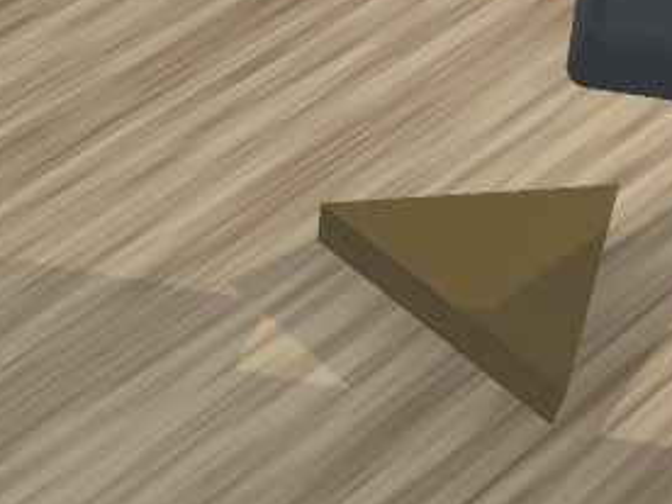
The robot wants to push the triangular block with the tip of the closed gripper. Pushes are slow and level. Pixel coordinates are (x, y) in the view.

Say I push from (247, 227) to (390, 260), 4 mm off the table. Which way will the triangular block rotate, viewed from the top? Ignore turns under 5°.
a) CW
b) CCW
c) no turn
a
